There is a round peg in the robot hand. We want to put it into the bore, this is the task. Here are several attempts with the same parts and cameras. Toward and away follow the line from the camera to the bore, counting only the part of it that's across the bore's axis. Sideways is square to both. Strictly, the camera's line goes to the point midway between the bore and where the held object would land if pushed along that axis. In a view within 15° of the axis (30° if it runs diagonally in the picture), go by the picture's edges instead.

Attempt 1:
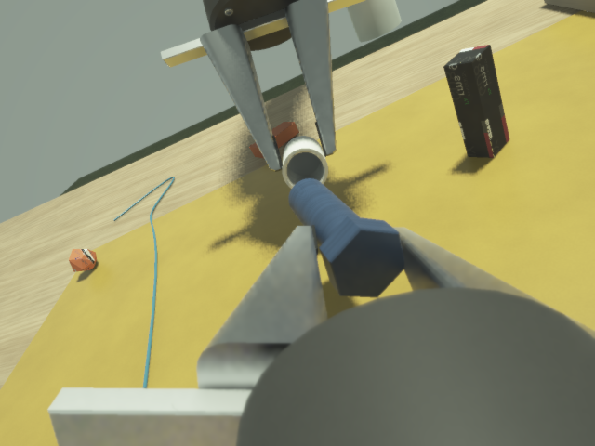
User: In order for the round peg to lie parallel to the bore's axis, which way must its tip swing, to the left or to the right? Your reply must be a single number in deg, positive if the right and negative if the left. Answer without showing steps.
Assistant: 15
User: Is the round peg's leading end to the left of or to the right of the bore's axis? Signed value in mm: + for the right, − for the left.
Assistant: -1
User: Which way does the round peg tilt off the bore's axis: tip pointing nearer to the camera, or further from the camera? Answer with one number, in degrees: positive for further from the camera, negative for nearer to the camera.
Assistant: -3
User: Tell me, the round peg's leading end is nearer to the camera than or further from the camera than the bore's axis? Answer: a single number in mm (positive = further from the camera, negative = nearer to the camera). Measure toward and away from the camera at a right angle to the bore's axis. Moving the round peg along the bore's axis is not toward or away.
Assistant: 6
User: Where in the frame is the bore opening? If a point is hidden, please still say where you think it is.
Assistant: (305, 170)
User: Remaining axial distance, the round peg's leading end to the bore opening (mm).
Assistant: 26 mm

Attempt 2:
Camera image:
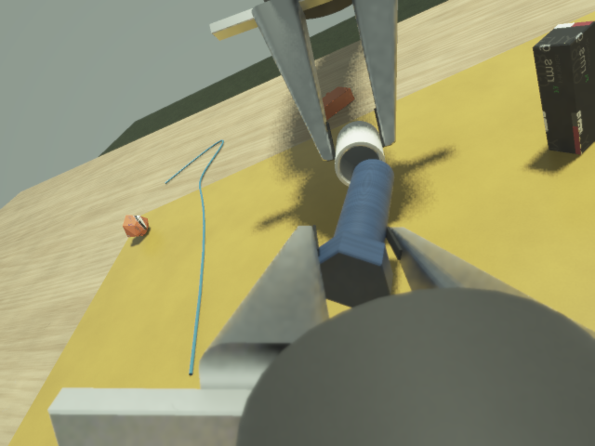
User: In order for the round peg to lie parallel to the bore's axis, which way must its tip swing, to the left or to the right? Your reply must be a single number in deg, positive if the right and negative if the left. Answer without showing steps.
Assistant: -10
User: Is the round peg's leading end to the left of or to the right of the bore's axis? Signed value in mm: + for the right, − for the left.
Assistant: 6
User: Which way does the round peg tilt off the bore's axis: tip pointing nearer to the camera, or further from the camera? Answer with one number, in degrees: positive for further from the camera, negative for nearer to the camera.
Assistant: -7
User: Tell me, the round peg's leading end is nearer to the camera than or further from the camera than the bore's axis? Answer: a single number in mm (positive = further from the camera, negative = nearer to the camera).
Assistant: 1
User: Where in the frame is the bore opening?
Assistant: (359, 165)
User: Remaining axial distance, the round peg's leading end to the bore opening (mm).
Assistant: 11 mm

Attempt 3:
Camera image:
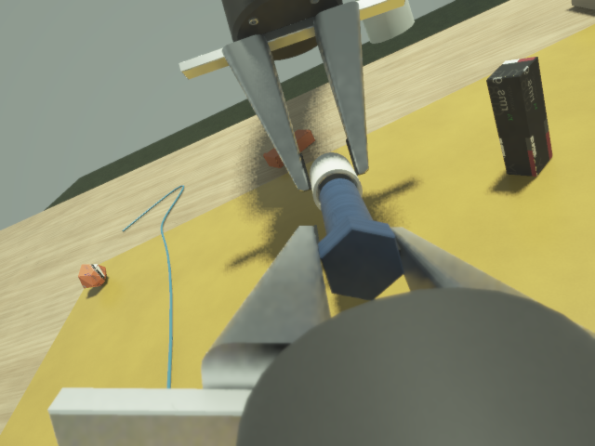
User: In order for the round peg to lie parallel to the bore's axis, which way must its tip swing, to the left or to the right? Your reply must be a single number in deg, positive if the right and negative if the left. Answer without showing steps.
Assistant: 0
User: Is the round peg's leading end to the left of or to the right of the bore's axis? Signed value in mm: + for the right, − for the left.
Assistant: 0
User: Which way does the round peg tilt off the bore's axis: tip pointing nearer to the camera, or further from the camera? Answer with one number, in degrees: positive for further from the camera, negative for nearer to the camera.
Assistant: 0
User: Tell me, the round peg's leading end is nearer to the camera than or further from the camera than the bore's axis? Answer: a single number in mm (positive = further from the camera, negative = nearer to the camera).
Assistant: 0
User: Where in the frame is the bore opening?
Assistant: (337, 193)
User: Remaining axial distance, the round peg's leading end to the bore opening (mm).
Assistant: 5 mm

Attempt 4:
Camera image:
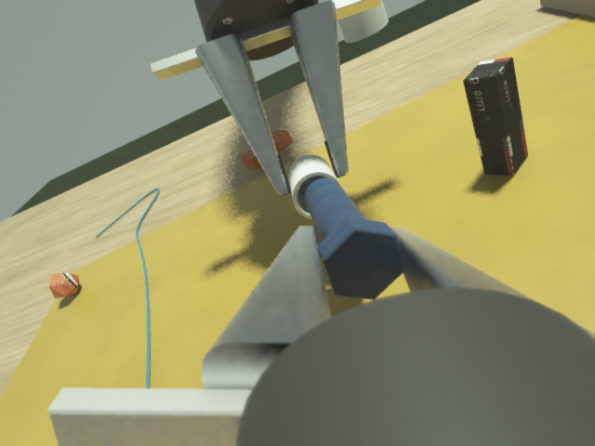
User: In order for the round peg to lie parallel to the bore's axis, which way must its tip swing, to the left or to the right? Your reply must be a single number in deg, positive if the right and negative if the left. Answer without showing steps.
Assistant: 3
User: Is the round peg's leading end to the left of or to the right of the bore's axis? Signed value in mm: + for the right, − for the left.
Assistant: 3
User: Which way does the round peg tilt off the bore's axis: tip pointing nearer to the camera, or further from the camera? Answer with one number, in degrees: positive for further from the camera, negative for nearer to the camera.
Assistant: -1
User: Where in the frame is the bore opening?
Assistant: (317, 196)
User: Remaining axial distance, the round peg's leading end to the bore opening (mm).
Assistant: 1 mm

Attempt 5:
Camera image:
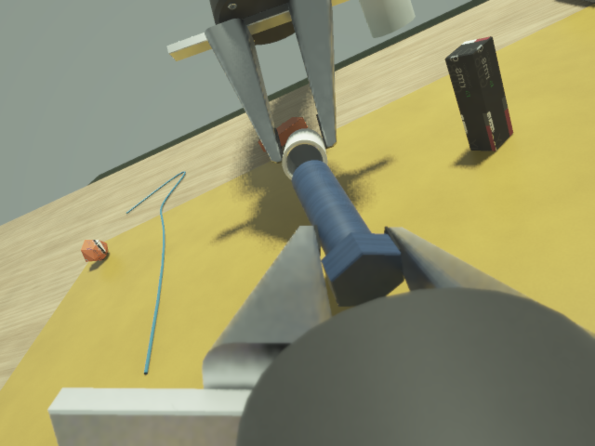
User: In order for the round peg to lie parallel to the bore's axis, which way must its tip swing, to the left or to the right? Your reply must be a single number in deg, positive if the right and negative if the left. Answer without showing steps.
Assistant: 16
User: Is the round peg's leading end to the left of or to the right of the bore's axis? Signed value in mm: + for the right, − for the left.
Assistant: 3
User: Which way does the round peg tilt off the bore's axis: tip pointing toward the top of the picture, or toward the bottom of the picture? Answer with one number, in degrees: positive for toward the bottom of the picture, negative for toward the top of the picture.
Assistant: -15
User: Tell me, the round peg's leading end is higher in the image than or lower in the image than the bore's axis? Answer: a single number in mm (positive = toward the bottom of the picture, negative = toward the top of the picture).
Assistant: -1
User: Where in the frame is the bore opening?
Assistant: (304, 162)
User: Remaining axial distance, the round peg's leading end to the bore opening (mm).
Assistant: Hard to tell when looking along the axis: about 16 to 40 mm. A look from the side would settle it.

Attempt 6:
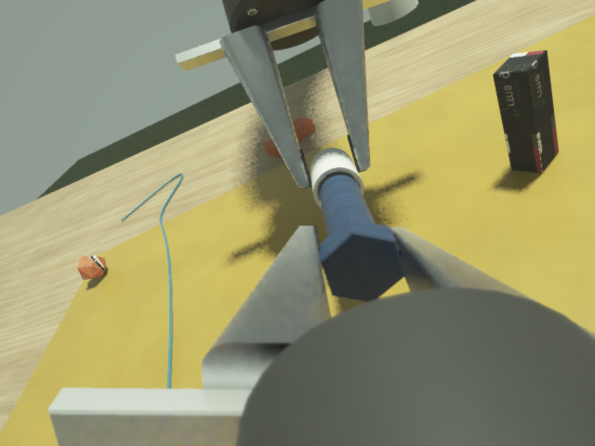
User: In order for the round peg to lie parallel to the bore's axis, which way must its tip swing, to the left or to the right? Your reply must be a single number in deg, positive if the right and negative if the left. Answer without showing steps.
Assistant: 0
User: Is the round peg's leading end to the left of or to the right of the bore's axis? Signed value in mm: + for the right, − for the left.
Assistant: 0
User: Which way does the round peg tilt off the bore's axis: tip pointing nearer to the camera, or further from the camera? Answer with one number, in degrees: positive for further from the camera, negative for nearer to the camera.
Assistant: 0
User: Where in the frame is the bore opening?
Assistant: (338, 191)
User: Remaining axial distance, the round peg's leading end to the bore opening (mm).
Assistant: 1 mm
